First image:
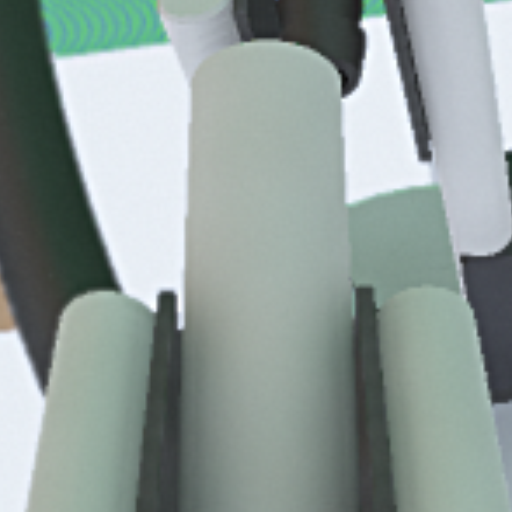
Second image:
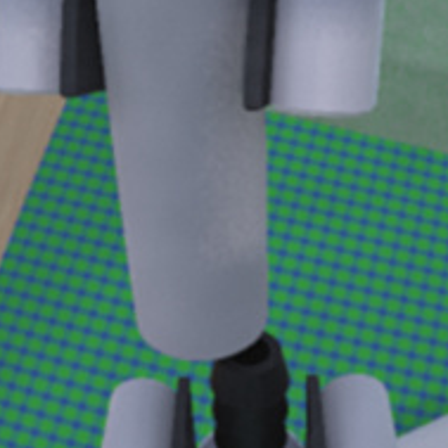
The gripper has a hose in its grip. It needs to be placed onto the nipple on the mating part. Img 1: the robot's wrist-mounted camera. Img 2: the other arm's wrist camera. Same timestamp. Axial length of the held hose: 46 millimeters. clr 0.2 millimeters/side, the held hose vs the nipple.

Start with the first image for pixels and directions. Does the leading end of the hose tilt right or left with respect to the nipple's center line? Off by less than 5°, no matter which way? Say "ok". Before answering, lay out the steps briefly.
Leading end at x=265, y=86
30 mm back along its center line: x=267, y=373
If it were straight, that would be at x=273, y=374
The difference has a component of 5.1 px left
At about 11.89 px/mm, that's 5.1 / 11.89 = 0.4 mm
Its back end leans asin(0.4 / 30) = 1° that way, so its leading end points right
Answer: ok
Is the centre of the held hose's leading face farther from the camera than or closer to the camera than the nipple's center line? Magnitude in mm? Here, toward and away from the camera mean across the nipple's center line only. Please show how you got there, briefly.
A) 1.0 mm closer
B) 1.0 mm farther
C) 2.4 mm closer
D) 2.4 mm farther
The first image: leading end at x=265, y=86, nipple at x=324, y=80
The second image: leading end at x=202, y=316, nipple at x=249, y=350
Let g be the gap along the axis, d the offset away from the first image's camera, and s the offset to the right in the first image
s ≈ -5.8 mm
In the first image it looks 0.2 mm out along the axis: 0.8 g + 0.6 d + 0.02 s = 0.2
In the second image it looks 4.0 mm out along the axis: 0.7 g - 0.7 d - 0.14 s = 4.0
Solving: g = 2.2 mm, d = -2.4 mm
Answer: C
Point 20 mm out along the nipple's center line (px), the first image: x=334, y=258
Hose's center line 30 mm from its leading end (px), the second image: x=185, y=70
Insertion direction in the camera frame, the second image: [-0.01, 0.78, 0.62]
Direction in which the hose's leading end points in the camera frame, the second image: [0.00, 0.79, 0.61]
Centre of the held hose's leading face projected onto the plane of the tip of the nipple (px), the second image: x=203, y=329
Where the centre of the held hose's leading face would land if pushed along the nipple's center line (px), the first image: x=265, y=68
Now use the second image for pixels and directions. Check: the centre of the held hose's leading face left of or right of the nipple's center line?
Left
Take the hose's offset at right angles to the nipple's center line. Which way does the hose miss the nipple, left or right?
left
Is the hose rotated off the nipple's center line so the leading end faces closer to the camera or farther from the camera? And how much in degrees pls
Closer, 1°
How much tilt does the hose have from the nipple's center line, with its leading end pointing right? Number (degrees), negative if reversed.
+1
